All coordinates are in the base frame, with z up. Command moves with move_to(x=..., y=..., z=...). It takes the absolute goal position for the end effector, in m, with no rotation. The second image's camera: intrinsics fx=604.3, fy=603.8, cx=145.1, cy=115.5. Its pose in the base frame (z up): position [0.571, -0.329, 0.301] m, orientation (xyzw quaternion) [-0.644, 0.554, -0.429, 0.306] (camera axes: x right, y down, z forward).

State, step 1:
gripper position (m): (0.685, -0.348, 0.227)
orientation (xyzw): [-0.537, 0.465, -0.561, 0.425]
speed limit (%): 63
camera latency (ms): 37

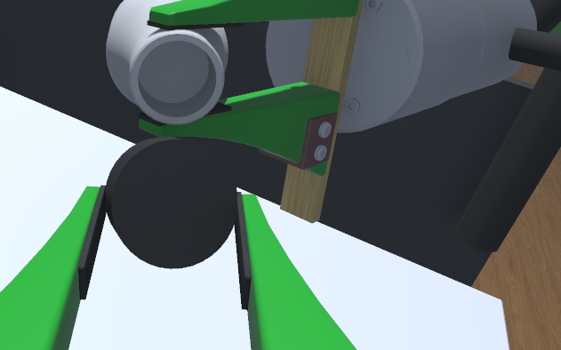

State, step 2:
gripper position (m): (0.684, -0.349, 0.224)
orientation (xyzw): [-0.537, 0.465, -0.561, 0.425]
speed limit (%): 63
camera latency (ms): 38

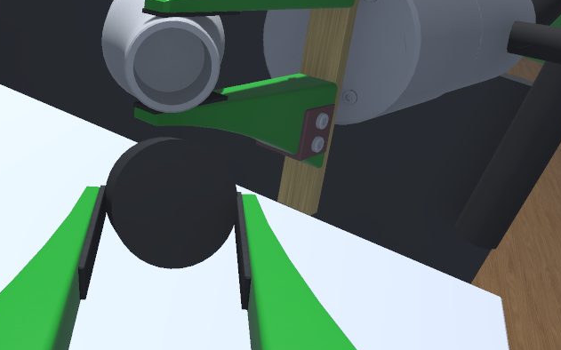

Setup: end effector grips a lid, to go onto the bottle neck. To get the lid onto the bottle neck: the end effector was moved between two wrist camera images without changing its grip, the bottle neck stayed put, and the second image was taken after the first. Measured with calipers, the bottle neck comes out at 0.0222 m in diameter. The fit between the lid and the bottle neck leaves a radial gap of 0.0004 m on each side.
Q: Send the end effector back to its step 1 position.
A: move_to(x=0.685, y=-0.348, z=0.227)
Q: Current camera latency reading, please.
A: 38 ms
